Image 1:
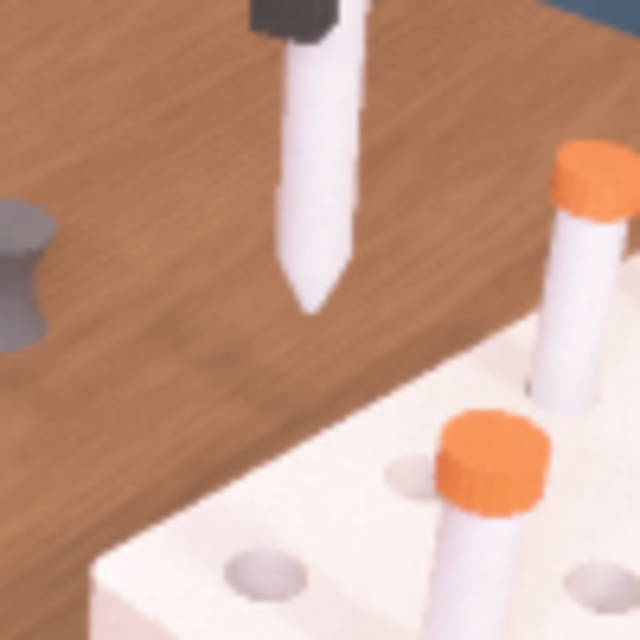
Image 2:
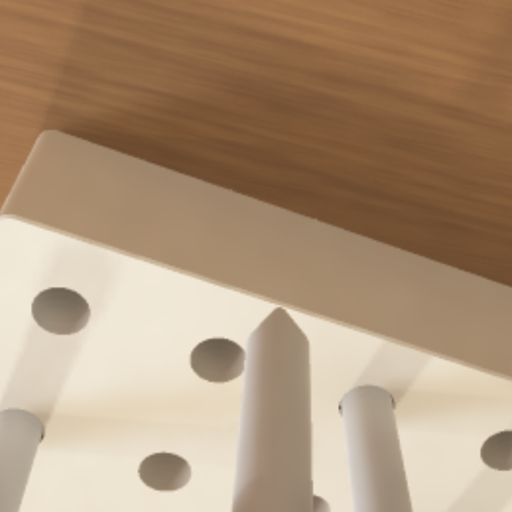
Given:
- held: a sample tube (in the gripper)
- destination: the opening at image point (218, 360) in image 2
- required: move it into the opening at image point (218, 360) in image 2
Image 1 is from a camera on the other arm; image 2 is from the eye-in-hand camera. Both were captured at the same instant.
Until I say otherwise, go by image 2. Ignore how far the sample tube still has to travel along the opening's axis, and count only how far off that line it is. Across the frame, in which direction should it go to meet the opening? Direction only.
left
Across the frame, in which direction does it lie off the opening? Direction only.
right
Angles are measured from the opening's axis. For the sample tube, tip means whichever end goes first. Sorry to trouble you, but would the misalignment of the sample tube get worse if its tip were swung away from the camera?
Yes
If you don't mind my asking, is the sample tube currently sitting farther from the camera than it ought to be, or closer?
closer
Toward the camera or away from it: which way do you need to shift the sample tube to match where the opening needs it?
Away
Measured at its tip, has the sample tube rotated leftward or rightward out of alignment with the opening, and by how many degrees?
Rightward, 2.4°
